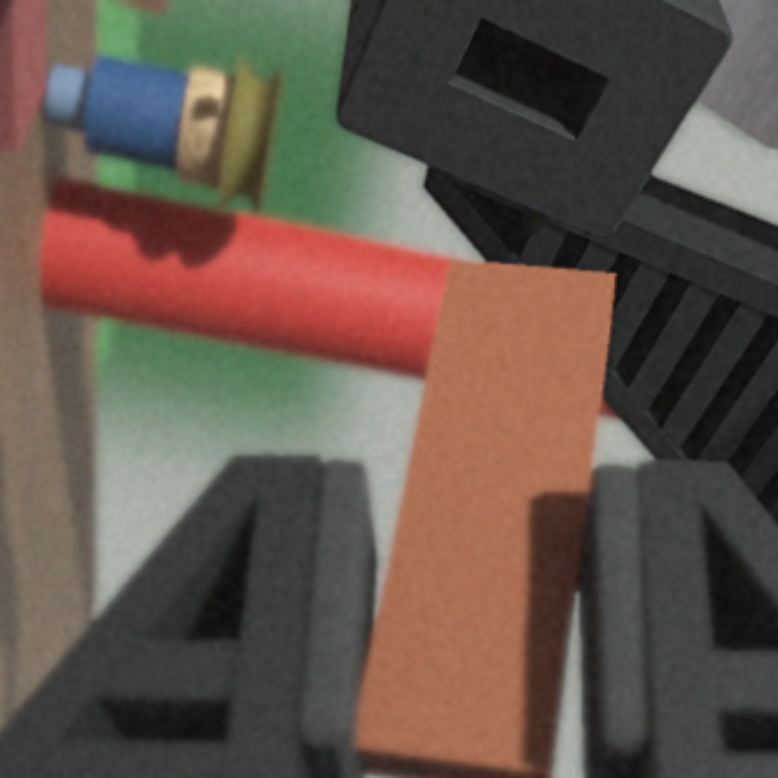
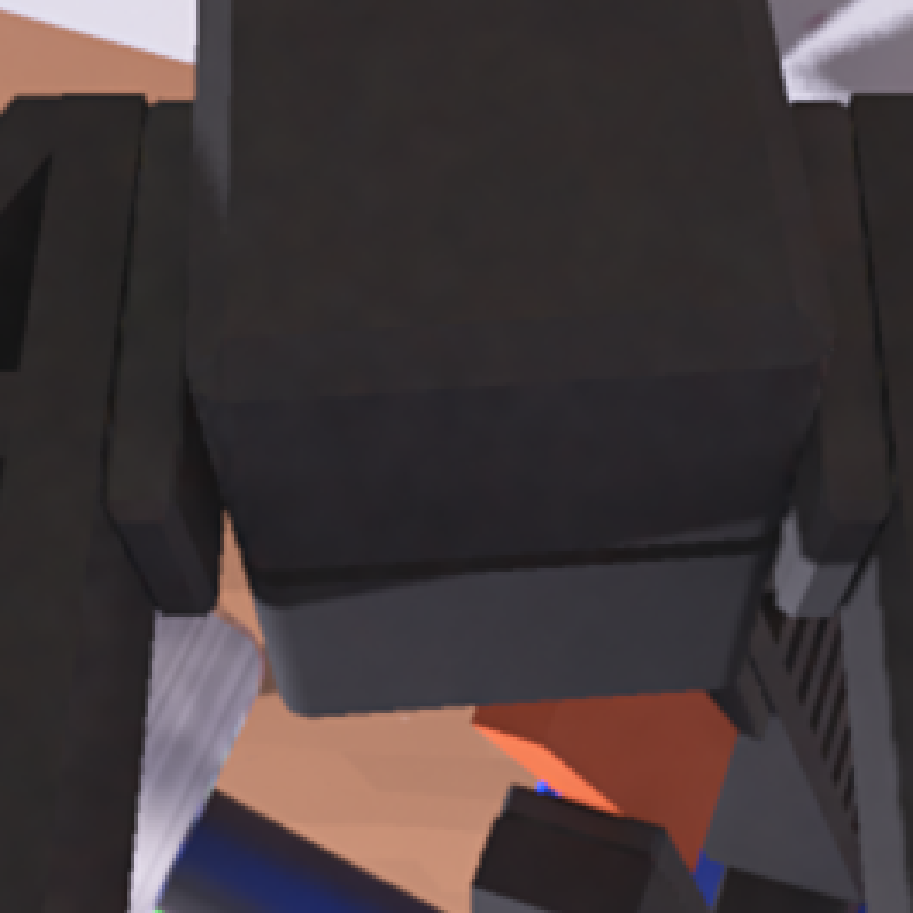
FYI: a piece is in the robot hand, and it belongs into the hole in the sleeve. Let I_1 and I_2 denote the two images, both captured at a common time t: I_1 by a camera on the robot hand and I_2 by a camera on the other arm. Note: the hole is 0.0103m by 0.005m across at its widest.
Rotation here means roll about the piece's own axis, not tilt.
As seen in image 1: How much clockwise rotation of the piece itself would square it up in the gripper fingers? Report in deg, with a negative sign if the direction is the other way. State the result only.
+3
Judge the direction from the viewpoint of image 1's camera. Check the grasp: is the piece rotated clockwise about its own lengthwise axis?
no
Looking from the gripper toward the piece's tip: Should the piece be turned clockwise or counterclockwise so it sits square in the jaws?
clockwise
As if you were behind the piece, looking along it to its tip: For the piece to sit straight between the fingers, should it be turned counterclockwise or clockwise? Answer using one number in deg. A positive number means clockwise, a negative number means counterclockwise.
+3
